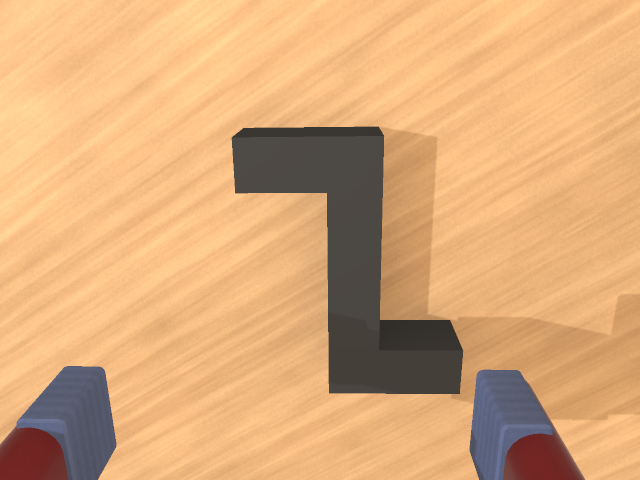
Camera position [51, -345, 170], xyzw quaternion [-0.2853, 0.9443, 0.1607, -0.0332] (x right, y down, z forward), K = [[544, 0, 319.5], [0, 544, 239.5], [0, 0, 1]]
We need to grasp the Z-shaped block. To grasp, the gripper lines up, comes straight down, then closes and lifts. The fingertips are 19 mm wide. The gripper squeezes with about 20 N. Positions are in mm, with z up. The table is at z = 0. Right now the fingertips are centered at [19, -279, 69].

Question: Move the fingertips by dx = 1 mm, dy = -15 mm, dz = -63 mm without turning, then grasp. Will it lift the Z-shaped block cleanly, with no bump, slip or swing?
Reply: Yes

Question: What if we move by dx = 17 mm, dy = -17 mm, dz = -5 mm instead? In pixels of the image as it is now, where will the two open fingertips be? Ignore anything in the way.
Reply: [87, 301] and [456, 302]

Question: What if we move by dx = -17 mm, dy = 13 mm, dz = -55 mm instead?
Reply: [207, 358] and [449, 360]

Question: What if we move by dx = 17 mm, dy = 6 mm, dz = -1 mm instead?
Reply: [32, 387] and [392, 391]

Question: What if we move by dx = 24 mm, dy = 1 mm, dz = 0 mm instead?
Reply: [9, 360] and [378, 363]

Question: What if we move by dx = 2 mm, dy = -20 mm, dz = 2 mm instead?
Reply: [143, 344] and [530, 347]
